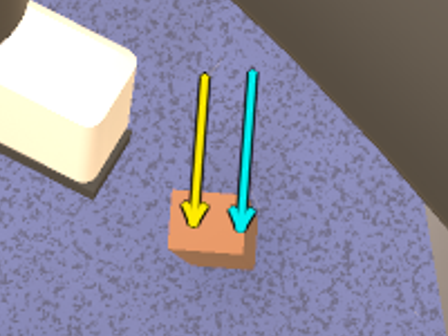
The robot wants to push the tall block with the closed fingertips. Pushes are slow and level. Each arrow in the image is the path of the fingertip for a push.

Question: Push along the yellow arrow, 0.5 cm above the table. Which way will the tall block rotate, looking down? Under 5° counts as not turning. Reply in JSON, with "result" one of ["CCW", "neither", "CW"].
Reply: {"result": "CCW"}
